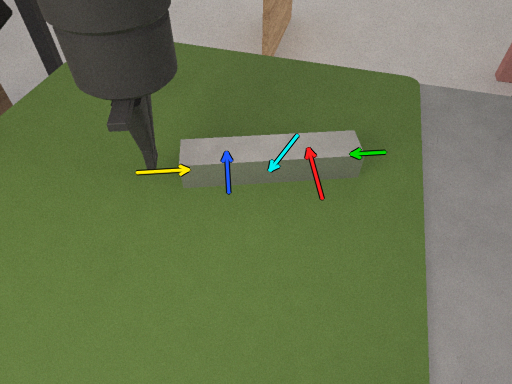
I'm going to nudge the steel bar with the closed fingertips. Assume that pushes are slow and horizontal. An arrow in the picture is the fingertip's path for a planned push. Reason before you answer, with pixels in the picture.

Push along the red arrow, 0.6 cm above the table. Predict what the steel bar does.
Center of mass: (270, 158)
Path: (322, 198) to (308, 149)
Looking along the push, its line passes 3.7 cm right of the center of mass.
Pushing on the right turns it counterclockwise.
Answer: It slides, and turns counterclockwise by about 30° (seen from above).
